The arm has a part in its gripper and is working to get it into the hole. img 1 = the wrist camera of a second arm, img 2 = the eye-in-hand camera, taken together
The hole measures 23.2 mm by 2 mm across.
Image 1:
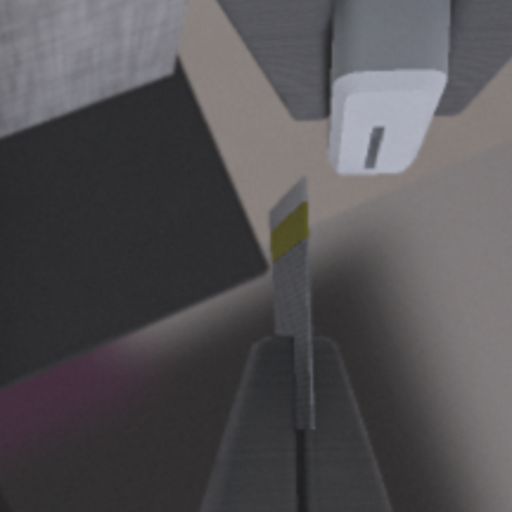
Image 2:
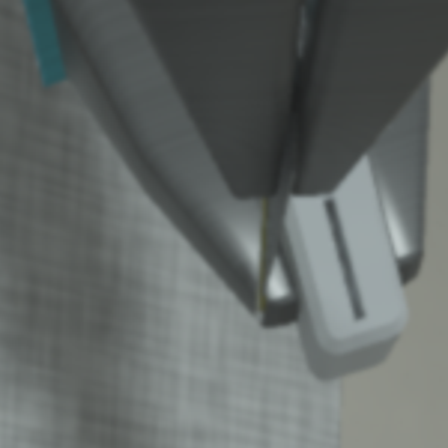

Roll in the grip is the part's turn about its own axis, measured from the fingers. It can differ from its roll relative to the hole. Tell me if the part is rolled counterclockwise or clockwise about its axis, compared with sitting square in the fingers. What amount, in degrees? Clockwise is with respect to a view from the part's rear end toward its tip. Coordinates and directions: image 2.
Clockwise, 3°
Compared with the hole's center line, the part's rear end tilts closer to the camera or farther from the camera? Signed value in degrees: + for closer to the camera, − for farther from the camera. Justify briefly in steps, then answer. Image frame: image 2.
Tip at (261, 260)
30 mm back along its center line: (283, 155)
If it were straight, that would be at (277, 158)
The difference has a component of 4.7 px farther from the camera
At about 7.05 px/mm, that's 4.7 / 7.05 = 0.7 mm
Its rear end leans asin(0.7 / 30) = 1° that way, so its tip points closer to the camera
=> -1
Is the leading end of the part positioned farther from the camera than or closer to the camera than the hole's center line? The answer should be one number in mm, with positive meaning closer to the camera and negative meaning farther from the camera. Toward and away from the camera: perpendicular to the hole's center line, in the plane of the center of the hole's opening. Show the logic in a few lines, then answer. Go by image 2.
Image 2: tip at (261, 260), hole at (344, 259)
Image 1: tip at (286, 195), hole at (373, 150)
Let g be the gap along the axis, d the offset away from image 2's camera, and s the offset to the right in image 2
s ≈ -15.3 mm
In image 2 it looks -4.2 mm out along the axis: 0.46 g + 0.89 d + 0.07 s = -4.2
In image 1 it looks 6.5 mm out along the axis: 0.96 g - 0.24 d + 0.17 s = 6.5
Solving: g = 7.6 mm, d = -7.5 mm
=> +7.5
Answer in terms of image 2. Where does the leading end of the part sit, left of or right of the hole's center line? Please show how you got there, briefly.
Tip at (261, 260), hole at (344, 259)
Gap along the axis ≈ 7.6 mm
Pushed straight in, it lands at (258, 281)
Its miss has a component of 78.8 px left
Scale that way ≈ 5.16 px/mm
Offset = 78.8 / 5.16 = 15.3 mm
=> Left
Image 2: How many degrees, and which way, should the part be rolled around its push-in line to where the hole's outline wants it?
19° counterclockwise.
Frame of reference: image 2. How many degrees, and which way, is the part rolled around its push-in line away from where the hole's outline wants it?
19° clockwise.
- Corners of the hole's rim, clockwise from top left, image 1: (373, 127), (384, 127), (373, 170), (363, 170)
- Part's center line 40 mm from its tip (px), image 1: (295, 407)
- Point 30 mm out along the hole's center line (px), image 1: (369, 317)
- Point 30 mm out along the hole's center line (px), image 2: (377, 161)
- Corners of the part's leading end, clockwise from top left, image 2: (261, 198), (267, 198), (260, 322), (255, 322)
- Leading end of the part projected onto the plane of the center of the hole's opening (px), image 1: (286, 151)
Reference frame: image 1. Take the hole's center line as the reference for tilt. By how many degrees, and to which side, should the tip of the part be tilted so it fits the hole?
2° to the right
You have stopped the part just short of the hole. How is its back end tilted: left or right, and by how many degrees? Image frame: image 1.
Right, 2°
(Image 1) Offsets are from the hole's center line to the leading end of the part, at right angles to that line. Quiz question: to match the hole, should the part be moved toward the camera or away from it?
Away from it
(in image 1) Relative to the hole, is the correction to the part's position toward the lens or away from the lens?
Away from the lens
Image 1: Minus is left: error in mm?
-16.9 mm
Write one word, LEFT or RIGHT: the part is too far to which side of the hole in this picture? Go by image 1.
LEFT
